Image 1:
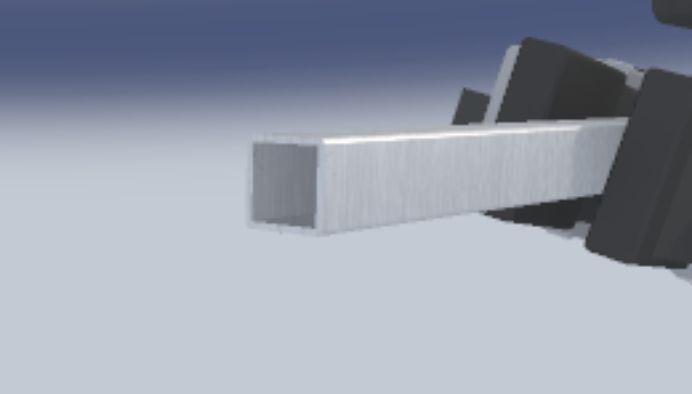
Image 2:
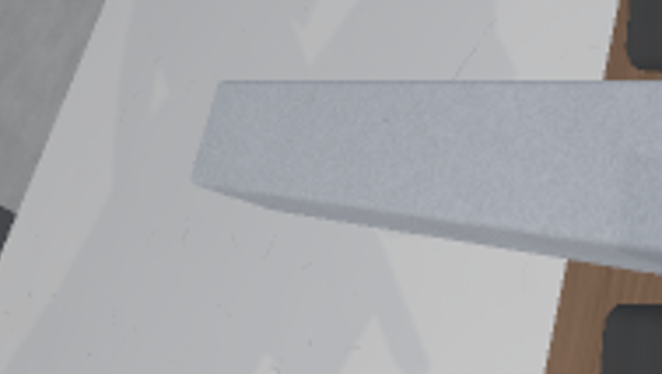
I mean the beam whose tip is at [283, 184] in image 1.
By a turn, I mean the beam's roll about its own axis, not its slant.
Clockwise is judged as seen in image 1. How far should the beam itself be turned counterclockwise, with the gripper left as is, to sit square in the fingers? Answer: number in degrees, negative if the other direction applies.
-13.0
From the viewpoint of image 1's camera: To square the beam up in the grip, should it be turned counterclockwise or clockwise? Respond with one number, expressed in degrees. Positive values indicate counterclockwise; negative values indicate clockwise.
-13.0
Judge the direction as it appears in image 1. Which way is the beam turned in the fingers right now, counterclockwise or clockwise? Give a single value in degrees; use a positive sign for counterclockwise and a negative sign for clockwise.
+13.0
